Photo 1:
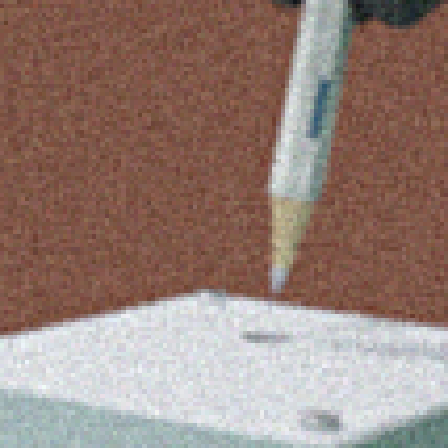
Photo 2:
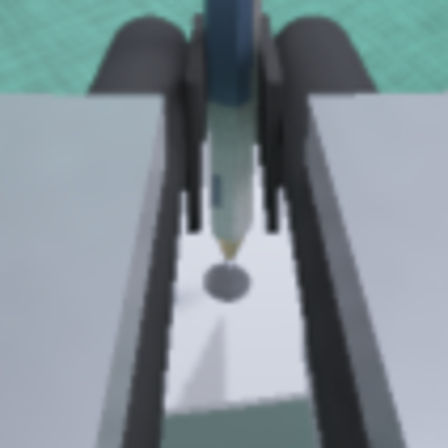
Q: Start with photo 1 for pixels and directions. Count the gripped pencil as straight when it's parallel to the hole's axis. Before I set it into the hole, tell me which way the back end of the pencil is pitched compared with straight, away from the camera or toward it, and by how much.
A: Away from the camera by 2°
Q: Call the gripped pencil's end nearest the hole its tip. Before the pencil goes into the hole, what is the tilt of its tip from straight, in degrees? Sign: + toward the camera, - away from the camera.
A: +2°
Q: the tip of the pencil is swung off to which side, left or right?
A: left
